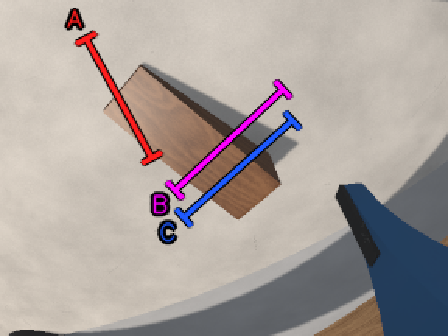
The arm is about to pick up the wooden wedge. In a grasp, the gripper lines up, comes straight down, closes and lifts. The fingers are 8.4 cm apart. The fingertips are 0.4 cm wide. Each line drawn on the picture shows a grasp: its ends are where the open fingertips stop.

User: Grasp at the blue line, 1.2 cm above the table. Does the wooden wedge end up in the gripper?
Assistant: Yes
